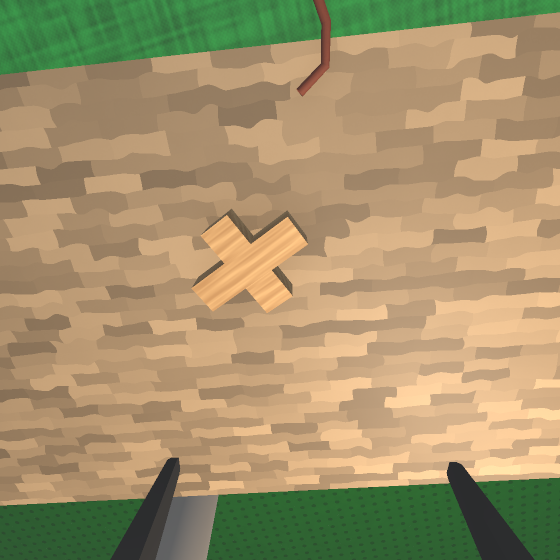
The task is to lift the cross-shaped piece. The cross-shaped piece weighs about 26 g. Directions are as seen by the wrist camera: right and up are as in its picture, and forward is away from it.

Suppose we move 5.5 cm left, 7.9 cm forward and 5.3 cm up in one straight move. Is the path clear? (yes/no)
yes

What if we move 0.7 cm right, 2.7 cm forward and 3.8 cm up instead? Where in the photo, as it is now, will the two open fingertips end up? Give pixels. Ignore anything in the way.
(215, 335) and (433, 337)

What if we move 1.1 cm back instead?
(168, 482) and (465, 487)

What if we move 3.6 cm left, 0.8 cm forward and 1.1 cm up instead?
(84, 420) and (334, 424)
